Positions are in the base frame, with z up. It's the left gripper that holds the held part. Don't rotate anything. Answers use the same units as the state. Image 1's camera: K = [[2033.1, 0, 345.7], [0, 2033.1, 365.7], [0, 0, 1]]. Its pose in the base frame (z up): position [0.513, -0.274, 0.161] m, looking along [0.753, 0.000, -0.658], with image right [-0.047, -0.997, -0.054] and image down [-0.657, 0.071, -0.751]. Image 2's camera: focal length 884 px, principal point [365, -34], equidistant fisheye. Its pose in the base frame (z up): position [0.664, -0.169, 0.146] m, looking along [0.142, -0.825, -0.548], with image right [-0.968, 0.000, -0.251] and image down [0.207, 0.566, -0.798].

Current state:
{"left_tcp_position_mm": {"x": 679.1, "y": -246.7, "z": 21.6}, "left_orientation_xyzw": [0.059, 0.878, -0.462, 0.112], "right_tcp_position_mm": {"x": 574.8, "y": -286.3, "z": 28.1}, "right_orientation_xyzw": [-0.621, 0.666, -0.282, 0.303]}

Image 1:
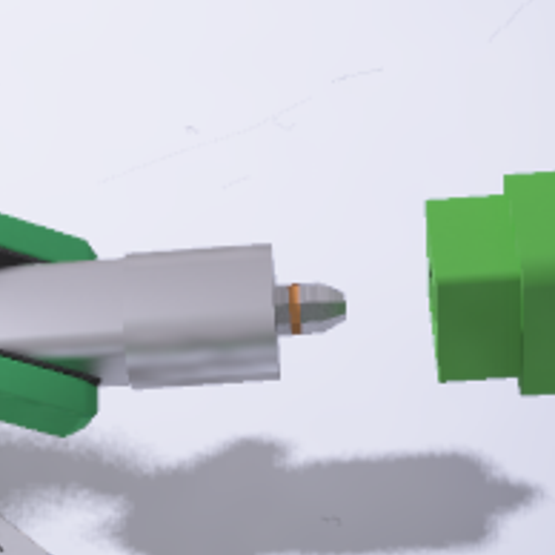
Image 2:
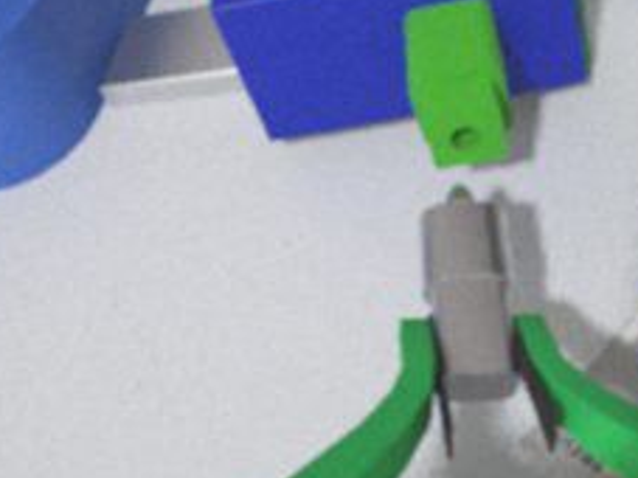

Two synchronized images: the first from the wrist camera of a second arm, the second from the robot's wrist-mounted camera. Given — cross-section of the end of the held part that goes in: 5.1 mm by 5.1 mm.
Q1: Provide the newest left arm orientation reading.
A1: [0.059, 0.878, -0.462, 0.112]

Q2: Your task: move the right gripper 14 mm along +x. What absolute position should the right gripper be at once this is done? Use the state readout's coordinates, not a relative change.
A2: {"x": 588.8, "y": -286.3, "z": 28.1}
